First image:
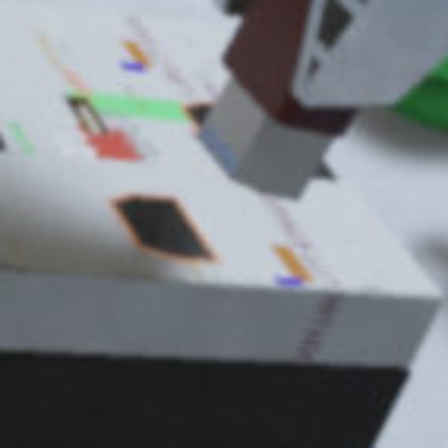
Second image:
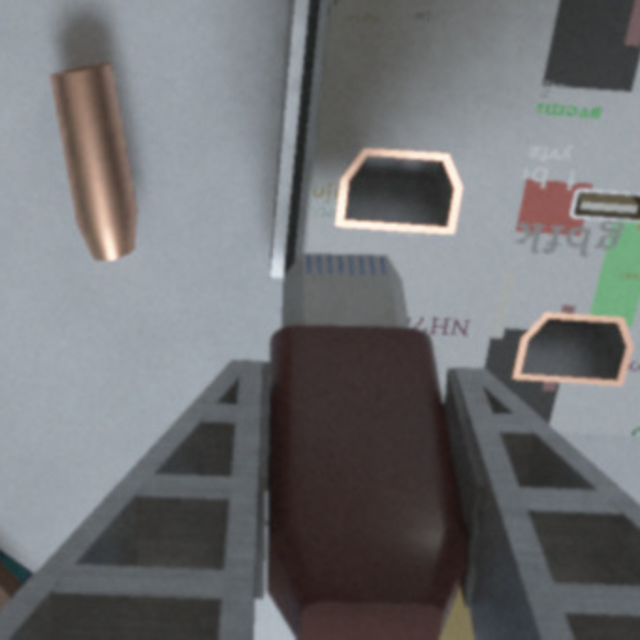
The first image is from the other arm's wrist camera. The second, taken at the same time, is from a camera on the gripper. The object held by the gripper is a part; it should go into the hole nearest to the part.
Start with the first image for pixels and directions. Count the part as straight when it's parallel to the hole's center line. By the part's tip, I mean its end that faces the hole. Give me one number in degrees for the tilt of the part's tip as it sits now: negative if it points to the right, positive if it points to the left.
+5.8°
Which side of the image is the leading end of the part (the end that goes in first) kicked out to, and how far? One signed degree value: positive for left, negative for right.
5.8°
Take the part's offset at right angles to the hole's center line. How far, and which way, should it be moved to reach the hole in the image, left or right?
9 mm left
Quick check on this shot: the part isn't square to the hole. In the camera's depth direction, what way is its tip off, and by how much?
Toward the camera, 5.5°
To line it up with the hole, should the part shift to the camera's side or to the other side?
the other side
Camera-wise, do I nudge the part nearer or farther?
farther
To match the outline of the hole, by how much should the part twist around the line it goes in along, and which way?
Clockwise, 2.8°.
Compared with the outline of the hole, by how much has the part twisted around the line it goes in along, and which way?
Anticlockwise, 2.8°.
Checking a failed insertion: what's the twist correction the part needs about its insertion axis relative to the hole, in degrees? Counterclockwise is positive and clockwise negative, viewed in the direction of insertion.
-2.8°
